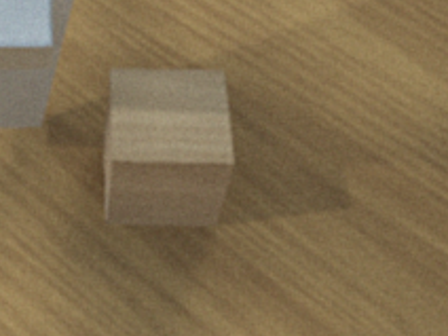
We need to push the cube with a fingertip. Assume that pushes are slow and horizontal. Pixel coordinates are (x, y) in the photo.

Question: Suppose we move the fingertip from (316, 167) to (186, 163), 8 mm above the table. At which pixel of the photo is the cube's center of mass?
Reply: (163, 148)

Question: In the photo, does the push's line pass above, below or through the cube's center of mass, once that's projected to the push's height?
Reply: Through it

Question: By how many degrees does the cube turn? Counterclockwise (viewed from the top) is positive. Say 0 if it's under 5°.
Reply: 0
